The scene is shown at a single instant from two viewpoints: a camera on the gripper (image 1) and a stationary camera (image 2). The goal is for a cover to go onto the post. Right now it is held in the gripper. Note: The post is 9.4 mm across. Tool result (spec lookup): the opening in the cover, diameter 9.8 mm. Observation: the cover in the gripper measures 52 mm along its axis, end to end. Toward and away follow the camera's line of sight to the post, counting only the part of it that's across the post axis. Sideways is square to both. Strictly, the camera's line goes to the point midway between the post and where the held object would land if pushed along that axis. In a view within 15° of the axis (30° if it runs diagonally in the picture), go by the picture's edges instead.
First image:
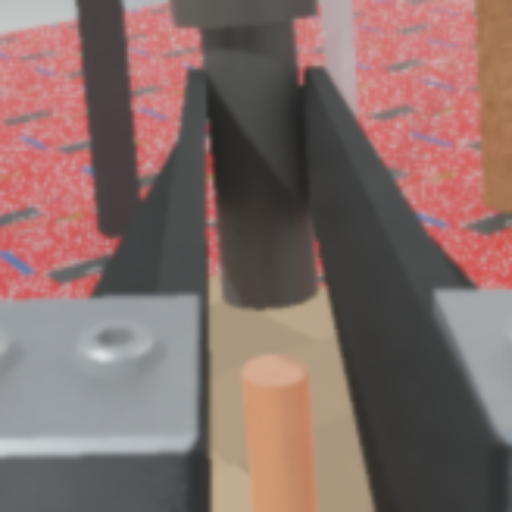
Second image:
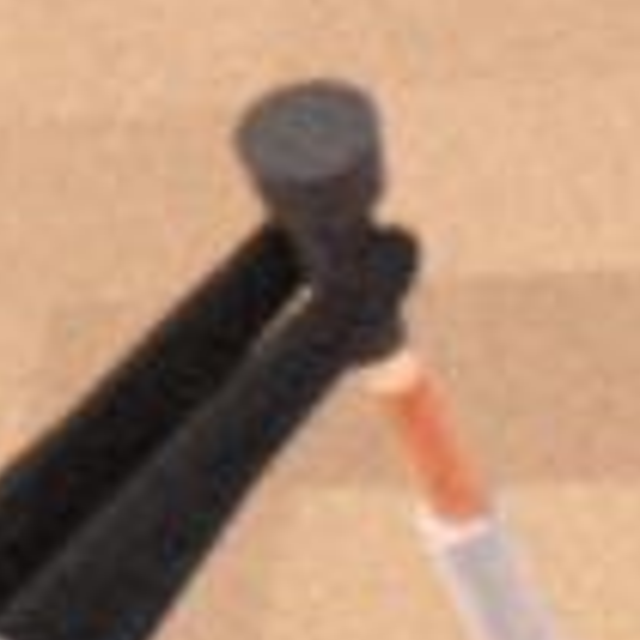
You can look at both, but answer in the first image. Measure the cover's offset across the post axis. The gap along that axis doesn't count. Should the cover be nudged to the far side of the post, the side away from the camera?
Yes
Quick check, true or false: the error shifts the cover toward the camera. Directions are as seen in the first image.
True
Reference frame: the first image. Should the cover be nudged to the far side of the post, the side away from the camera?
Yes
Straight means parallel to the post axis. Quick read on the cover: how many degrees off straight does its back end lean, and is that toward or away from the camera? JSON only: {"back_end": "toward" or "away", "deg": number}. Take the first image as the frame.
{"back_end": "away", "deg": 7.4}
